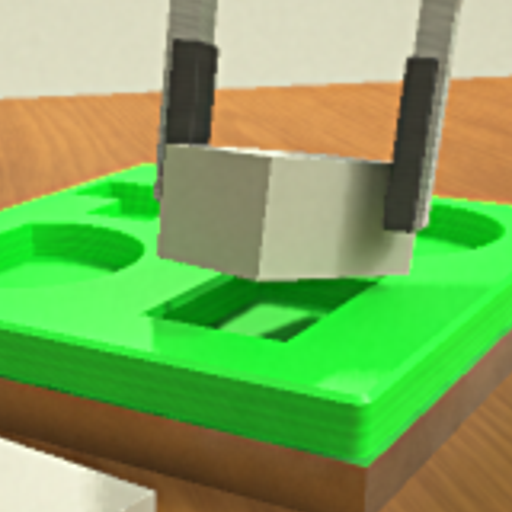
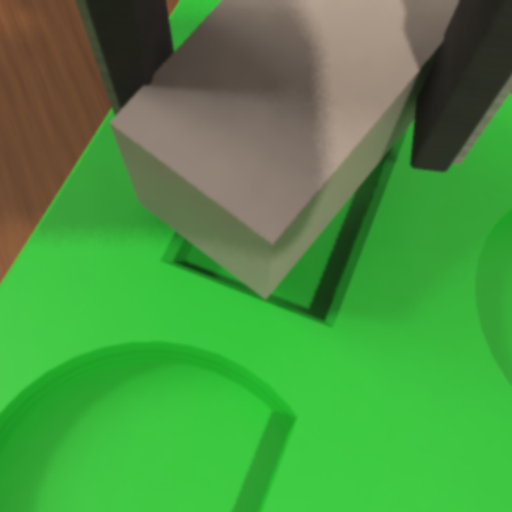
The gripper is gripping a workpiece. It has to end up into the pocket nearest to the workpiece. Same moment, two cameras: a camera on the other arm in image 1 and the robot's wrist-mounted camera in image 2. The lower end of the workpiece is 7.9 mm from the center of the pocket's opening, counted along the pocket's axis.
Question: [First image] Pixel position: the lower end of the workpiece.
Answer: (285, 266)

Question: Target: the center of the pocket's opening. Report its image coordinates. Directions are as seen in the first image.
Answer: (270, 293)

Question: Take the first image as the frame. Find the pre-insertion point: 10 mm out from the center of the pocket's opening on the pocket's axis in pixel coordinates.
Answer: (271, 256)

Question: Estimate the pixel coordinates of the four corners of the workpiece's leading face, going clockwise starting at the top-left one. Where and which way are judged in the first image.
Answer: (155, 257), (307, 254), (409, 275), (257, 281)

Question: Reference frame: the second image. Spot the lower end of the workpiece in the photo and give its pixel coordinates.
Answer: (282, 155)

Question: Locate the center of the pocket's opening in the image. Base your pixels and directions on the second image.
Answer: (293, 186)

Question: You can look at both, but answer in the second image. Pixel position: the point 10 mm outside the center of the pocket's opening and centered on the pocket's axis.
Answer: (301, 156)

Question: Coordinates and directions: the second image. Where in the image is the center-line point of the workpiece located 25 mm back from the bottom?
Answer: (293, 73)

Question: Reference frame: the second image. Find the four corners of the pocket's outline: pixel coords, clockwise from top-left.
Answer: (265, 76), (401, 125), (327, 317), (172, 256)

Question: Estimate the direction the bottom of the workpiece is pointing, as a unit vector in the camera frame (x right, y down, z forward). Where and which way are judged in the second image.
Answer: [0.02, 0.16, 0.99]

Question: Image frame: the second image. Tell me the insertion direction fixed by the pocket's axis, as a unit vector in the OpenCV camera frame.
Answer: [-0.06, 0.32, 0.94]

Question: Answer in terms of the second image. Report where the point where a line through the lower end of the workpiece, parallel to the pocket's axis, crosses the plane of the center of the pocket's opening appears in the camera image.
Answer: (277, 180)

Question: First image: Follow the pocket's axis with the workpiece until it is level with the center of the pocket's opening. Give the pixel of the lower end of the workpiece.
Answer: (284, 296)

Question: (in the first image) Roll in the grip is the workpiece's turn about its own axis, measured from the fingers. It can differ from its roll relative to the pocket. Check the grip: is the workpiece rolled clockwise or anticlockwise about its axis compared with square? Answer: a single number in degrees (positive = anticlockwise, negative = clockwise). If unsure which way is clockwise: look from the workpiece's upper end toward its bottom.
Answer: -31

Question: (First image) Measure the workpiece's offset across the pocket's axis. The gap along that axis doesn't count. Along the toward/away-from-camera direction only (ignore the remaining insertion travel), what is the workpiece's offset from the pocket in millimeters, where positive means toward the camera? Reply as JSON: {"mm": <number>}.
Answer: {"mm": 2}

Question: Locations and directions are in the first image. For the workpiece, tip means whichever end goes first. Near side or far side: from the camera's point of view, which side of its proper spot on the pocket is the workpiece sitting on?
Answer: Near side

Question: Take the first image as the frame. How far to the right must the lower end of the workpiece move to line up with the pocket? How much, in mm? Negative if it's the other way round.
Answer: -4

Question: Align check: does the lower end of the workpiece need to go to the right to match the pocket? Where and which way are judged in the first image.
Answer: no

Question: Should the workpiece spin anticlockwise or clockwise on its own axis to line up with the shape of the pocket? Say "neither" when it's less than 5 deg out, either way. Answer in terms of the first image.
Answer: anticlockwise

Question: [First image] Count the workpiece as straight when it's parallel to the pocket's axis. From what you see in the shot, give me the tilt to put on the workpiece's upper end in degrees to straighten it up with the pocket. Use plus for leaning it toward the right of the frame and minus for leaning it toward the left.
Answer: -5°

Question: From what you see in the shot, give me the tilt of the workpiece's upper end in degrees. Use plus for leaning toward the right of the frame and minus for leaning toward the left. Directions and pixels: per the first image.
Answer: 5°

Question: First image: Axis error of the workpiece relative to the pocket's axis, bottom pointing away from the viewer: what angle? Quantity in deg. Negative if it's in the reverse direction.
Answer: -9

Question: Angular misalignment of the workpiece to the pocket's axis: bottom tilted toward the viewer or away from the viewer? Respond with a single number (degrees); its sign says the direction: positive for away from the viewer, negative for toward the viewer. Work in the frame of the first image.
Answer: -9
